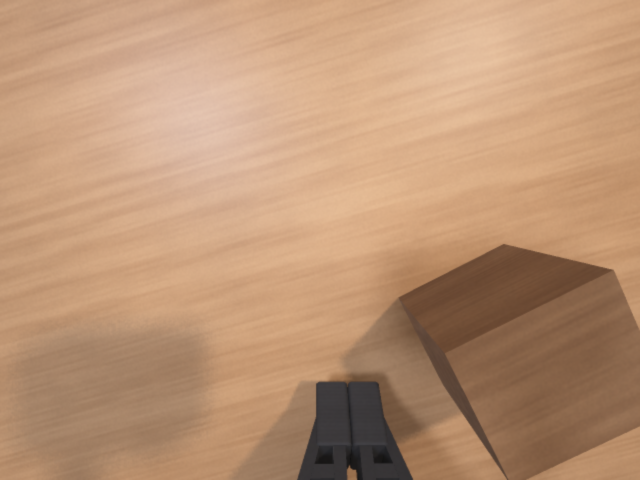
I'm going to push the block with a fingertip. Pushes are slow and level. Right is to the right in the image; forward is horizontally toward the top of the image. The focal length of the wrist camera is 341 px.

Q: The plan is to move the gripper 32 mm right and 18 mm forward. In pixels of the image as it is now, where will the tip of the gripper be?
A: [441, 343]

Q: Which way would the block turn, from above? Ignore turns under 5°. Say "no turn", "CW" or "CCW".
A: no turn
